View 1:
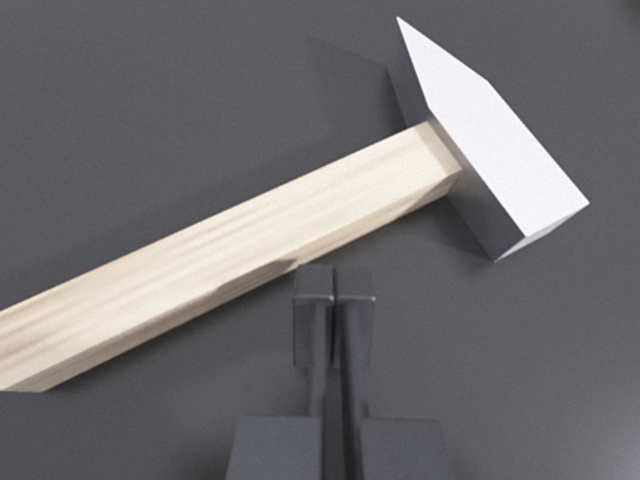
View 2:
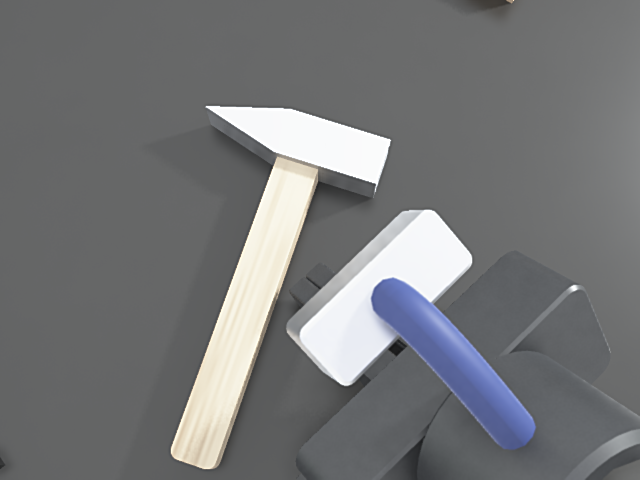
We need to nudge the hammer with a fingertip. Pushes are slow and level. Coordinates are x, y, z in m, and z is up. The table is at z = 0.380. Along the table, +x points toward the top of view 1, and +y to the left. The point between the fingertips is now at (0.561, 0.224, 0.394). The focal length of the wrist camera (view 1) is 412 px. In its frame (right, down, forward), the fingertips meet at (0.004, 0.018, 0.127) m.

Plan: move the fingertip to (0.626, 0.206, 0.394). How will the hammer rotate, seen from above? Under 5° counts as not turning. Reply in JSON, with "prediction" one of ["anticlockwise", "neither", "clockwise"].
{"prediction": "clockwise"}

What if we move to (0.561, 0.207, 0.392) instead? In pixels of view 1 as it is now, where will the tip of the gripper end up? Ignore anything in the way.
(386, 300)

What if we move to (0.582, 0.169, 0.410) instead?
(523, 215)
